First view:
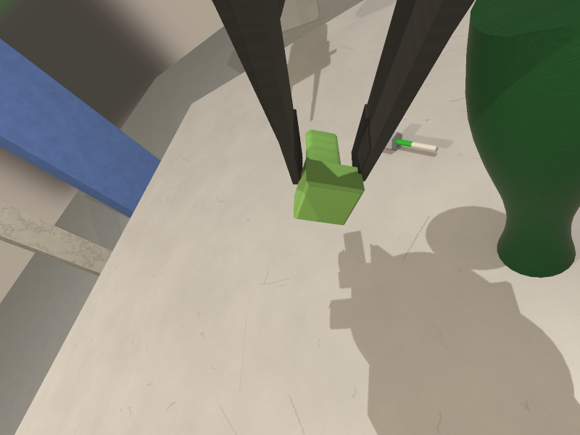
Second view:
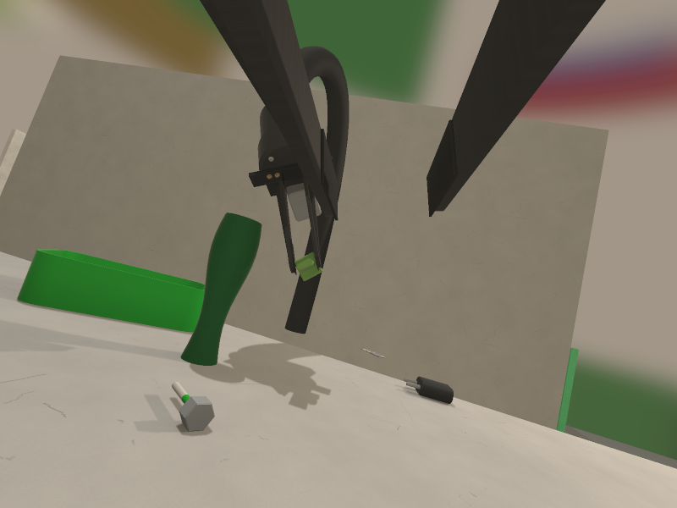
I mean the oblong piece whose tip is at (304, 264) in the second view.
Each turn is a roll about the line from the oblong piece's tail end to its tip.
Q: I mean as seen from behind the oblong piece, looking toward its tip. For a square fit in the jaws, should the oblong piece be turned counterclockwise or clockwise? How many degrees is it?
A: counterclockwise, 17°
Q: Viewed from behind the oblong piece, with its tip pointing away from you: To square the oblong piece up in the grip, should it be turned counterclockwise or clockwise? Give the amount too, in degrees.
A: counterclockwise, 17°
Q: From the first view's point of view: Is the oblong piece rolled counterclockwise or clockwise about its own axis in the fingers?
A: clockwise
